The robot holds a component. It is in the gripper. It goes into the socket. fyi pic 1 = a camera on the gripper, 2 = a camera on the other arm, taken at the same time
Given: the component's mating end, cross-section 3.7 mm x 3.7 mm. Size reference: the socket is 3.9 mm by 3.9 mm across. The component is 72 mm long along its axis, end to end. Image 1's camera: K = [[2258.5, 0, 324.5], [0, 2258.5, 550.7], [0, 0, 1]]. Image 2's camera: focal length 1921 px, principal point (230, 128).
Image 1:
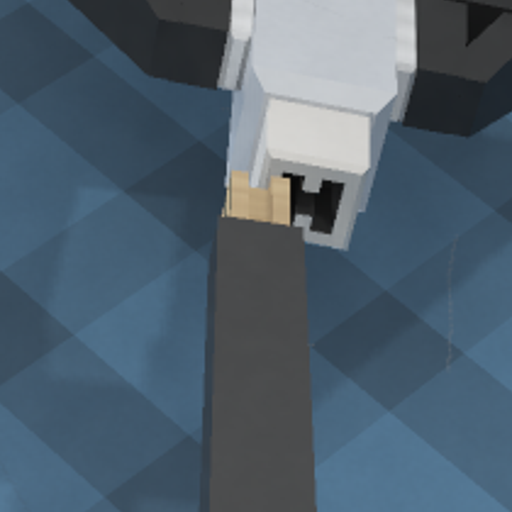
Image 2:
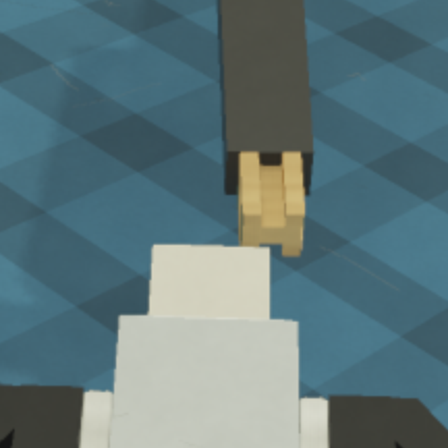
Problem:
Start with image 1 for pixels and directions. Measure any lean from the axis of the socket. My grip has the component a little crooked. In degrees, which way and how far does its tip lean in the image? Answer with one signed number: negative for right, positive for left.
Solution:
2°

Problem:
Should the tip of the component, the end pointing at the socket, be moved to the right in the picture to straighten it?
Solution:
Yes

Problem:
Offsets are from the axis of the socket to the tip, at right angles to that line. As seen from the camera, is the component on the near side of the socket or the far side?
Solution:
near

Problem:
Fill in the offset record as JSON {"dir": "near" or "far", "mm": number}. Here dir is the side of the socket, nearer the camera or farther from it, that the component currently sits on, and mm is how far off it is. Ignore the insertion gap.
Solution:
{"dir": "near", "mm": 2.0}

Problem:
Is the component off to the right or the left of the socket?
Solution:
It's off to the left.
